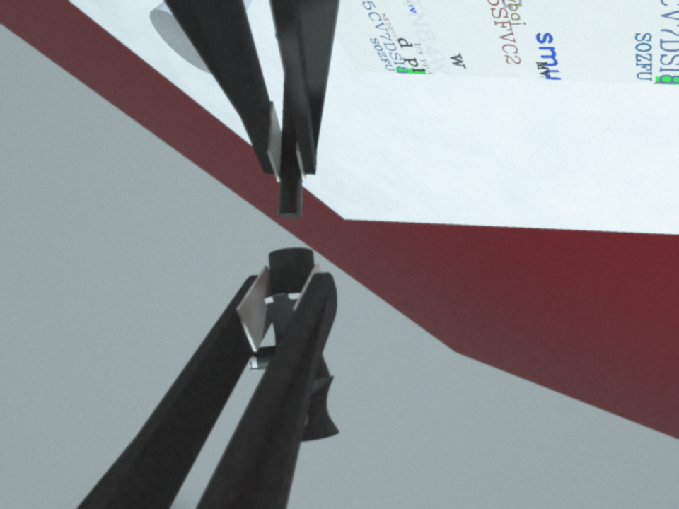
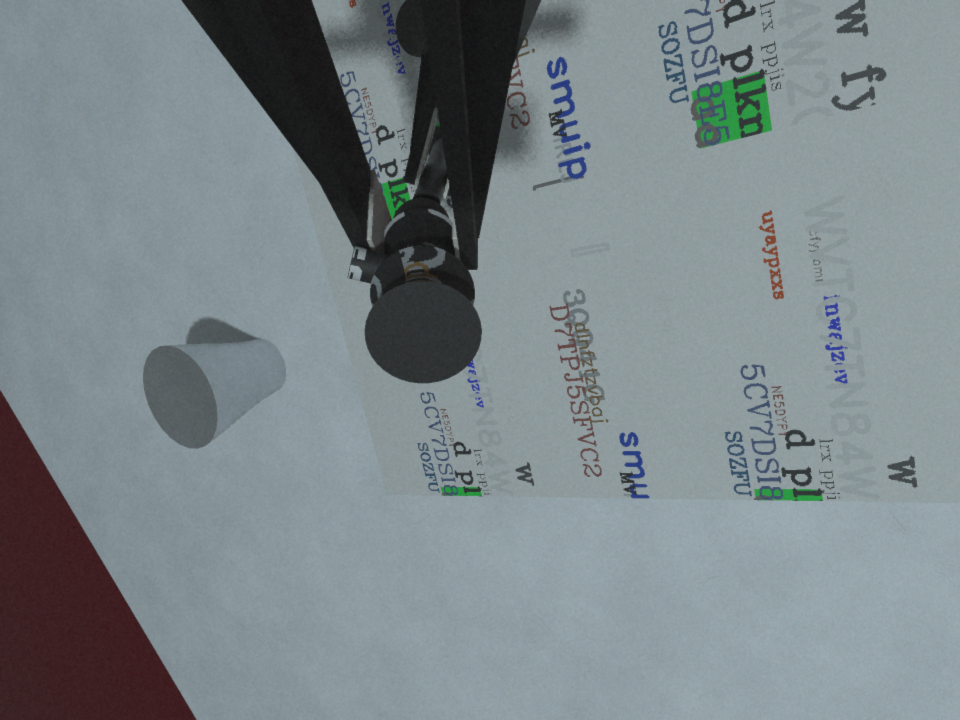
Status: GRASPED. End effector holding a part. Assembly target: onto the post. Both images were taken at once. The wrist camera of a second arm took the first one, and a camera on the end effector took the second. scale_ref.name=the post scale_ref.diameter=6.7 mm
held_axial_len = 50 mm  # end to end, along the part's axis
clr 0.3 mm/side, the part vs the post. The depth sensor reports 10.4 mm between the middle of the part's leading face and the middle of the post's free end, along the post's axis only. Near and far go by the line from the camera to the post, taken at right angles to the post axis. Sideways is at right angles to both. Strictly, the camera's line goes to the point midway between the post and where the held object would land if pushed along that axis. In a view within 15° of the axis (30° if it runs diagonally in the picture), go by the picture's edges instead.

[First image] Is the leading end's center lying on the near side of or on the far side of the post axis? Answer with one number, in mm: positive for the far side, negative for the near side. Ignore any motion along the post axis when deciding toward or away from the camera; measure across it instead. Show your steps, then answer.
The first image: leading end at (290, 252), post at (289, 216)
The second image: leading end at (421, 225), post at (426, 203)
Let g be the gap along the axis, d the offset away from the first image's camera, and s the offset to the right in the first image
s ≈ 0.7 mm
In the first image it looks 10.4 mm out along the axis: 0.97 g + 0.23 d = 10.4
In the second image it looks 4.9 mm out along the axis: 0.34 g + 0.94 d + 0.06 s = 4.9
Solving: g = 10.4 mm, d = 1.4 mm
Final answer: +1.4

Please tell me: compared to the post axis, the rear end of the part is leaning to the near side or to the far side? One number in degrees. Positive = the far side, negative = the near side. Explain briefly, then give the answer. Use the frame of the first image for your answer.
Leading end at (290, 252)
50 mm back along its center line: (304, 433)
If it were straight, that would be at (284, 433)
The difference has a component of 2.3 px to the near side
At about 0.81 px/mm, that's 2.3 / 0.81 = 2.8 mm
Its rear end leans asin(2.8 / 50) = 3° that way, so its leading end points to the far side
Final answer: -3

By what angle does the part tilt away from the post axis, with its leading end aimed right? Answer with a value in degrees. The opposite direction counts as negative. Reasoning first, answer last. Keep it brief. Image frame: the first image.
Leading end at (290, 252)
50 mm back along its center line: (304, 433)
If it were straight, that would be at (284, 433)
The difference has a component of 20.0 px right
At about 3.71 px/mm, that's 20.0 / 3.71 = 5.4 mm
Its rear end leans asin(5.4 / 50) = 6° that way, so its leading end points left
Final answer: -6
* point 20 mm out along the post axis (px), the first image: (287, 285)
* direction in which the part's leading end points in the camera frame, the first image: [-0.10, -0.97, 0.20]
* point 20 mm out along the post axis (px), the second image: (415, 234)
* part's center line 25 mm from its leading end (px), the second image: (422, 270)
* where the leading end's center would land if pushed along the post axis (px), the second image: (426, 210)
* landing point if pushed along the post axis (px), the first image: (292, 217)

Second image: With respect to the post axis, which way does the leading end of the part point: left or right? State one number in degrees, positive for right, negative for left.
-6

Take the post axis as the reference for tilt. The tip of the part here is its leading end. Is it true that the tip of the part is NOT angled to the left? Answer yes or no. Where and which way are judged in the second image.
no
